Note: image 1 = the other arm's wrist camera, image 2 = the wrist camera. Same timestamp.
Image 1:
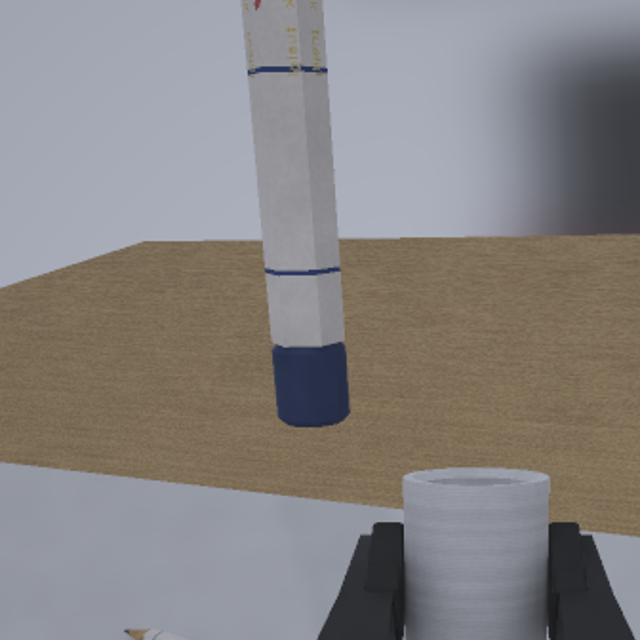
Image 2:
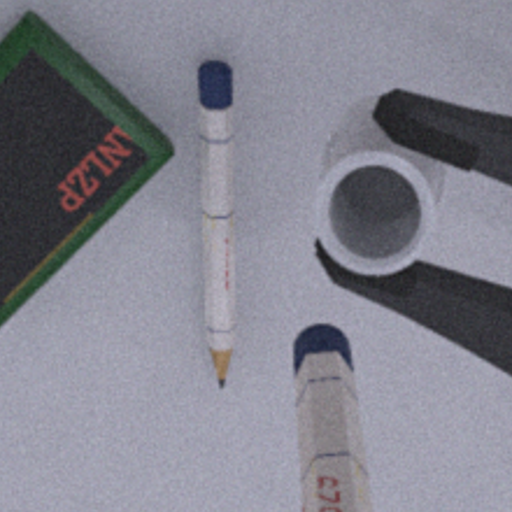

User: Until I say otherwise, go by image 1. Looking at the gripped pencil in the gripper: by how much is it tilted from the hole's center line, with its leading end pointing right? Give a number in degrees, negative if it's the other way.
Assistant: 2
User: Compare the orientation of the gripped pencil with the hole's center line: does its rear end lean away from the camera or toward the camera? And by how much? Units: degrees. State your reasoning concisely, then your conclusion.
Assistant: If it were straight, the gripped pencil would be seen about 86° from end-on
It's seen about 77° from end-on
Its rear end leans 86 - 77 = 9° toward the camera, so its leading end points away from the camera
Answer: toward, 9°
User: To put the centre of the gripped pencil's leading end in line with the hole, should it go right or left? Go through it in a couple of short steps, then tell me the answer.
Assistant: Leading end at [314, 420], hole at [476, 476]
Gap along the axis ≈ 8.6 mm
Pushed straight in, it lands at [316, 477]
Its miss has a component of 159.9 px left
Scale that way ≈ 6.6 px/mm
Offset = 159.9 / 6.6 = 24.2 mm
Answer: right
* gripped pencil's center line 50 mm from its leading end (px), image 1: [286, 55]
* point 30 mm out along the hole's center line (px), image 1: [476, 274]
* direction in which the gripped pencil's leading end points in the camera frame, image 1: [0.02, 0.94, 0.35]
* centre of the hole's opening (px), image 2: [374, 214]
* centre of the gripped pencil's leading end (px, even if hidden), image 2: [321, 348]
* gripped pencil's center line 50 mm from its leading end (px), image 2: [335, 487]
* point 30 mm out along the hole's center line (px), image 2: [363, 263]
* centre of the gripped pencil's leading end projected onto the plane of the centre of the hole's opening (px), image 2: [325, 332]
